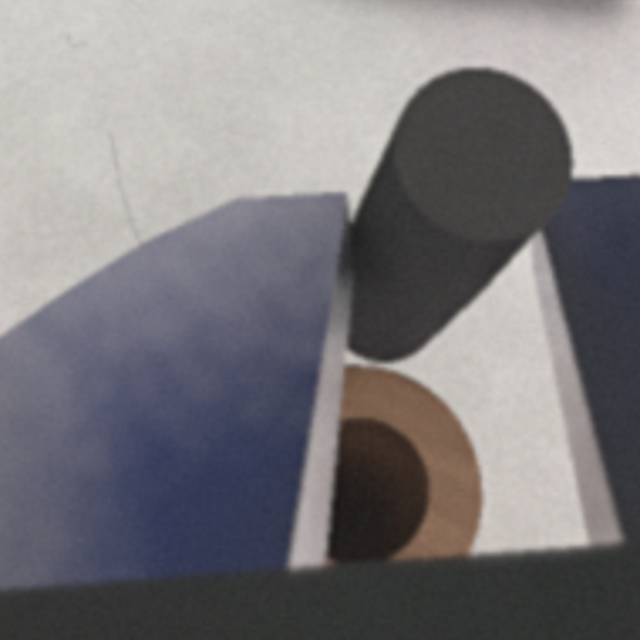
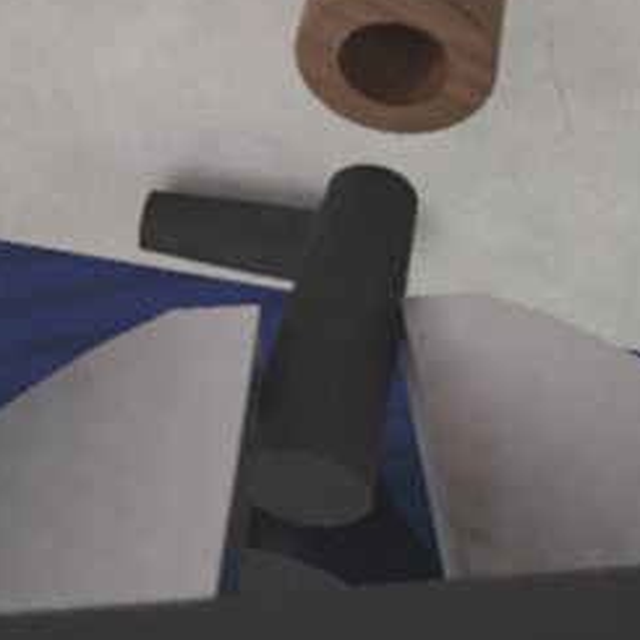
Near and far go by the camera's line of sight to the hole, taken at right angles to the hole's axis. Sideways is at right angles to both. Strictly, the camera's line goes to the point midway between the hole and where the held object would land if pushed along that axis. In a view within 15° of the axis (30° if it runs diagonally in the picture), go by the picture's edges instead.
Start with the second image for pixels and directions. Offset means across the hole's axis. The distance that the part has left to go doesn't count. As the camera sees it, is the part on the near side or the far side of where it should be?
the far side

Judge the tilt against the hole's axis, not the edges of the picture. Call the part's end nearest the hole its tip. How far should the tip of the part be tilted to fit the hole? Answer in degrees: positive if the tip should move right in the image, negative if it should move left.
-1.7°

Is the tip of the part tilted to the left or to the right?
The tip is tilted to the right.

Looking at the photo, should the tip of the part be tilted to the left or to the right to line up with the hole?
To the left.
